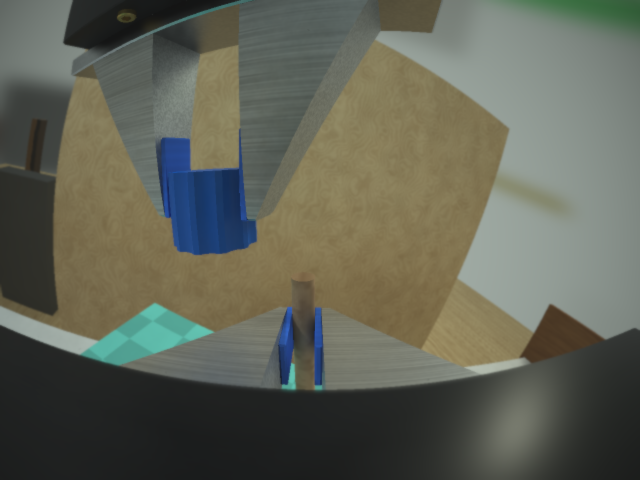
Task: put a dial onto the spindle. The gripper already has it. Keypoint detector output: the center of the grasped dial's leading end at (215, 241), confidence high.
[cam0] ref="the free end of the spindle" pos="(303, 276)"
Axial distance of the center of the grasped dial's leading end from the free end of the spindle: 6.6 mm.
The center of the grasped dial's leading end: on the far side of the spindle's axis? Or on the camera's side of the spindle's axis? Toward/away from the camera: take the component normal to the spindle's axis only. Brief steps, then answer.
Leading end at (215, 241), spindle at (303, 276)
Gap along the axis ≈ 6.6 mm
Pushed straight on, it lands at (218, 266)
Its miss has a component of 15.4 px away from the camera
Scale that way ≈ 1.54 px/mm
Offset = 15.4 / 1.54 = 10.0 mm
Answer: Far side

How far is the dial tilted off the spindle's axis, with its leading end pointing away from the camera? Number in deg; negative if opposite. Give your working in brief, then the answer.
If it were straight, the dial would be seen about 75° from end-on
It's seen about 75° from end-on
Its rear end leans 75 - 75 = 0°
Answer: 0

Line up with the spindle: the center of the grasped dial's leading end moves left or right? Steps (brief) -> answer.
Leading end at (215, 241), spindle at (303, 276)
Gap along the axis ≈ 6.6 mm
Pushed straight on, it lands at (218, 266)
Its miss has a component of 84.4 px left
Scale that way ≈ 4.14 px/mm
Offset = 84.4 / 4.14 = 20.4 mm
Answer: Right

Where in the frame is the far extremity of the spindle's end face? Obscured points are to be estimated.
(301, 272)

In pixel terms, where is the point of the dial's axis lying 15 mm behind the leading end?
(211, 180)

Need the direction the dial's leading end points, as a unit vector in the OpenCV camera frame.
[-0.01, 0.96, 0.27]

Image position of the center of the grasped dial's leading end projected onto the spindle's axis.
(302, 249)
